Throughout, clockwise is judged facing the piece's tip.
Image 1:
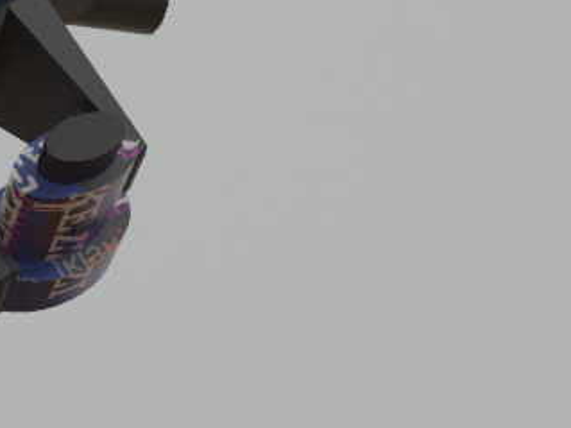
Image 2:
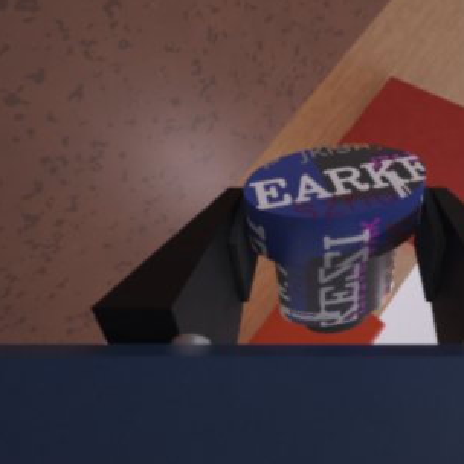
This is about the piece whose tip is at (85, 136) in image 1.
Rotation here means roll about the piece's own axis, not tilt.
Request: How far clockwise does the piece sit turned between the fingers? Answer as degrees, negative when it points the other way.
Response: 17.0
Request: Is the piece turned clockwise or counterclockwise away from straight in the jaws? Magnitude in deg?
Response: Clockwise, 17.0 deg
